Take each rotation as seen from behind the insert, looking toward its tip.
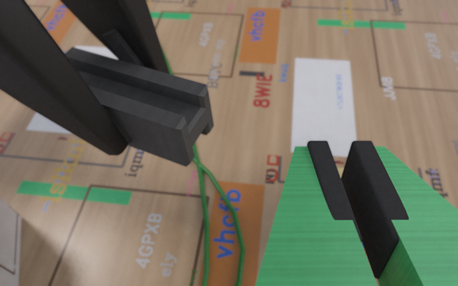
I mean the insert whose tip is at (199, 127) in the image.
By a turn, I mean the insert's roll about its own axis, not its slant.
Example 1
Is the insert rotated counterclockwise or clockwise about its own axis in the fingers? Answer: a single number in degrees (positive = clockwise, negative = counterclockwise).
0
